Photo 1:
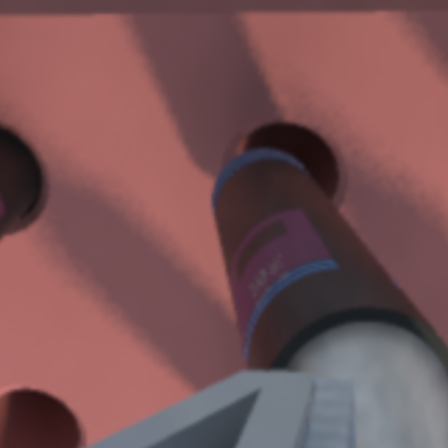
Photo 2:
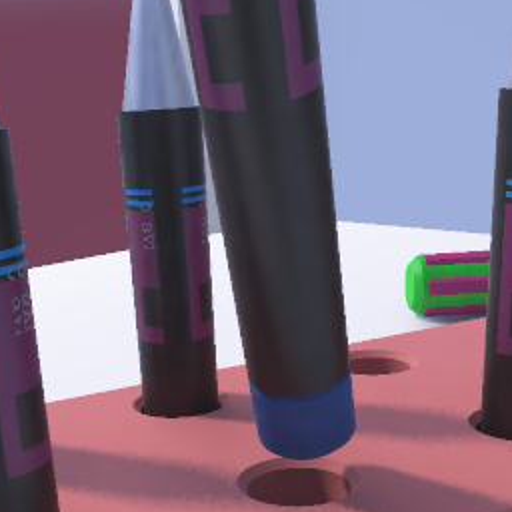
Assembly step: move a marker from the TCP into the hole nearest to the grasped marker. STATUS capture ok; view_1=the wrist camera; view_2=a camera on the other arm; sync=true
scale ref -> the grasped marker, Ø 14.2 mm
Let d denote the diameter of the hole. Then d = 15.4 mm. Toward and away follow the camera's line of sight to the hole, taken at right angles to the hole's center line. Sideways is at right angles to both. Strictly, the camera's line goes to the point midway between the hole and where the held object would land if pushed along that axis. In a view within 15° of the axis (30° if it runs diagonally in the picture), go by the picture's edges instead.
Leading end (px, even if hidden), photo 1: [263, 199]
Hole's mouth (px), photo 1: [284, 177]
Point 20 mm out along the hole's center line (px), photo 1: [265, 231]
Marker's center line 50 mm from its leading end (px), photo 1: [302, 281]
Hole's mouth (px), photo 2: [298, 479]
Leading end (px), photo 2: [307, 433]
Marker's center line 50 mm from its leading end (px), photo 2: [259, 84]
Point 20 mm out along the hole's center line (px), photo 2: [295, 348]
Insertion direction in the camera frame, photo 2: [0.06, 0.93, 0.37]
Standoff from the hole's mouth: 6.6 mm
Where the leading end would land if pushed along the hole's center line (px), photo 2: [308, 474]
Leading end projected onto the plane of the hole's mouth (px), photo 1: [269, 182]
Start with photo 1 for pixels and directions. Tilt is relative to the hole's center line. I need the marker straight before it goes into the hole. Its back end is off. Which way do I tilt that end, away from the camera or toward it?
Away from the camera.
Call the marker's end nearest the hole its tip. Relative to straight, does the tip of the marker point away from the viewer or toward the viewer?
away
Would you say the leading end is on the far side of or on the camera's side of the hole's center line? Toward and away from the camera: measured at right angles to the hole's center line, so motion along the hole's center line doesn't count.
Far side
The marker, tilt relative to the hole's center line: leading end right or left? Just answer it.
Left
